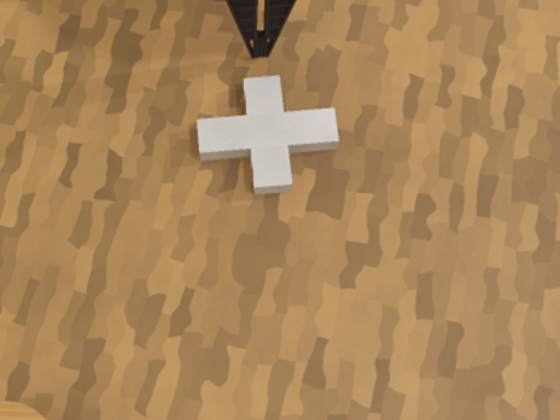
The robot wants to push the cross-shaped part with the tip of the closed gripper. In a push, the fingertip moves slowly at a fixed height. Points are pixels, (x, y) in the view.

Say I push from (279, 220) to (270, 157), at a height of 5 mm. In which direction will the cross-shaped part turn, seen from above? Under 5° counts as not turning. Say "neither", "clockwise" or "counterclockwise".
neither
